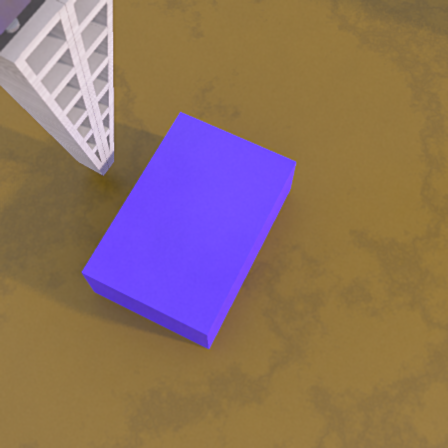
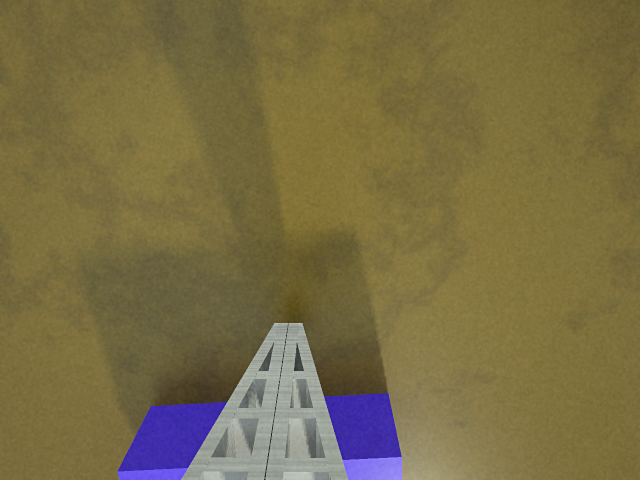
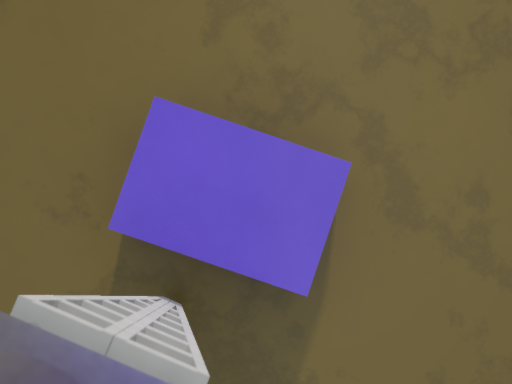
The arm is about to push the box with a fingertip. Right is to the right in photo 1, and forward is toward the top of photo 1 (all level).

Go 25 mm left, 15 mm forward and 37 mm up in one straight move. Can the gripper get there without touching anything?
Yes.
